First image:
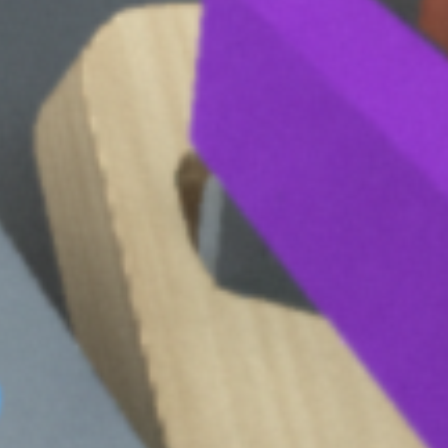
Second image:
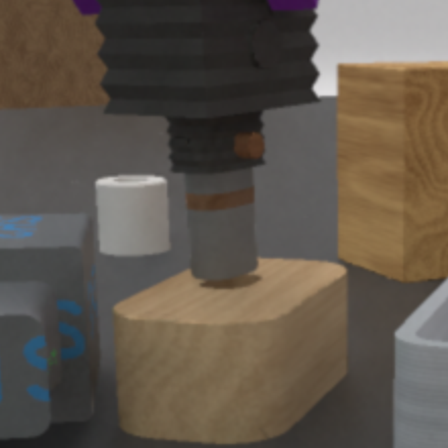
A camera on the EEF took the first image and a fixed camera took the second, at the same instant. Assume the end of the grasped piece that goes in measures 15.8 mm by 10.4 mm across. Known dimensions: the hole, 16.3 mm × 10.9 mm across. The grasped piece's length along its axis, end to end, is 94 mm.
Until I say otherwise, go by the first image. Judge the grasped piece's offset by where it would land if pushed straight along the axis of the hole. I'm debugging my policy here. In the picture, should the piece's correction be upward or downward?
Upward
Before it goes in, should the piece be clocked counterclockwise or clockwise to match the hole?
counterclockwise
